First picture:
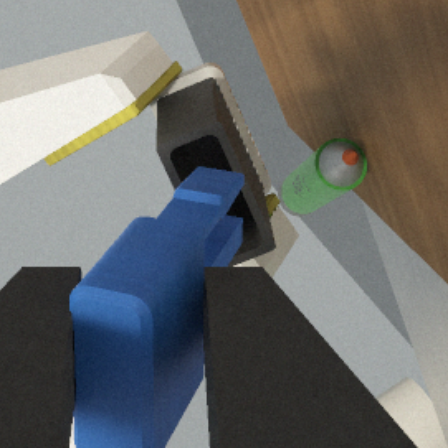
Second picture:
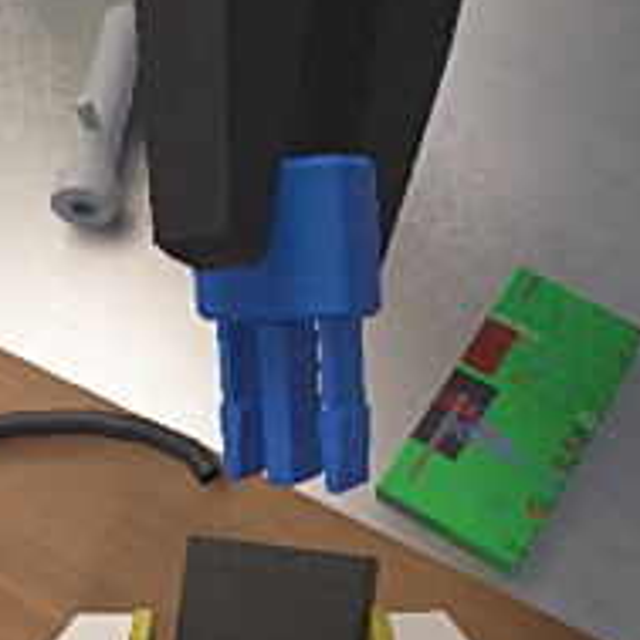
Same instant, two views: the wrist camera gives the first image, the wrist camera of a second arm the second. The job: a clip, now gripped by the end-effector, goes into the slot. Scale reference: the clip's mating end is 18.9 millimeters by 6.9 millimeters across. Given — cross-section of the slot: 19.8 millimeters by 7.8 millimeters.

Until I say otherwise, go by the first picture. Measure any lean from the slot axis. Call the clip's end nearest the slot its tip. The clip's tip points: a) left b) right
b
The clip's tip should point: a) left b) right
a
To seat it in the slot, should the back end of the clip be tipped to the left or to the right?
right
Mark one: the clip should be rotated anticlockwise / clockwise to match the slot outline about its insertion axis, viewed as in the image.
anticlockwise
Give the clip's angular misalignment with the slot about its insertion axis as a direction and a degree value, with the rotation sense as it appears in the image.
clockwise 23 deg
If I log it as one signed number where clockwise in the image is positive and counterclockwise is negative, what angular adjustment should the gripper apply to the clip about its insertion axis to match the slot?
-23°
